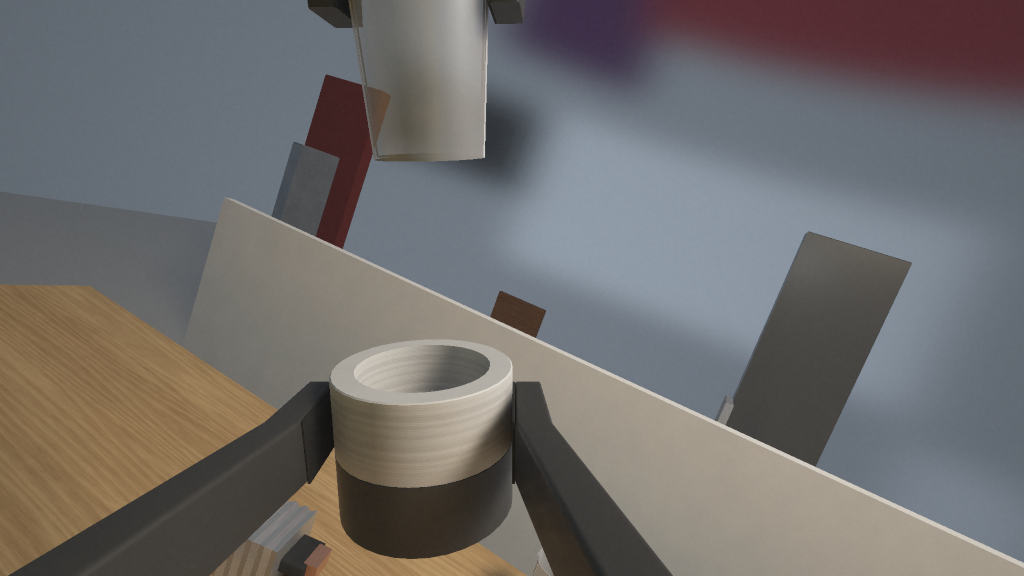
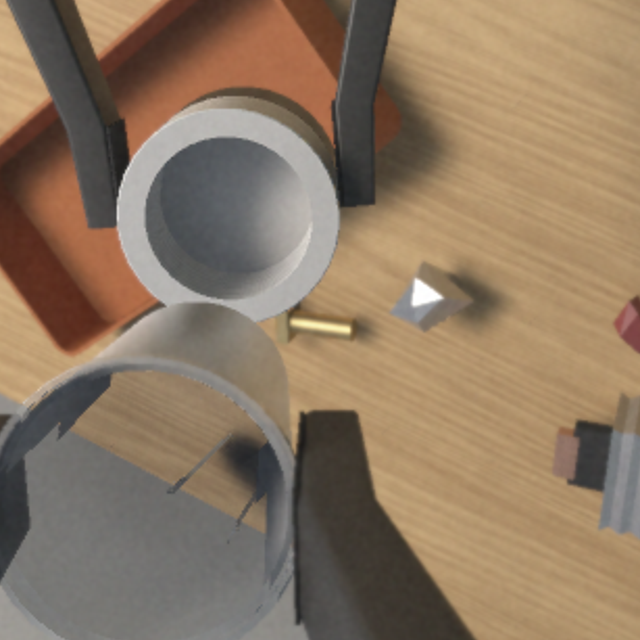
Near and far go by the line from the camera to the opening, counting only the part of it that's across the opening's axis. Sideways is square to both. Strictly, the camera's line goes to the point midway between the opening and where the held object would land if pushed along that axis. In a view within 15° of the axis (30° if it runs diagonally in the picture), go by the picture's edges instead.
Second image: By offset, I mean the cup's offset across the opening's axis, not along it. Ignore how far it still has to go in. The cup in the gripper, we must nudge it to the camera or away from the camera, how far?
To the camera, 17 mm.

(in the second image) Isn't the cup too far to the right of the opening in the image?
Yes

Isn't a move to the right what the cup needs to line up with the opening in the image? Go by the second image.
No

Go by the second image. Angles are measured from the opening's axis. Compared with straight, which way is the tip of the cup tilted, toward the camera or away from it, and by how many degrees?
Away from the camera, 6°
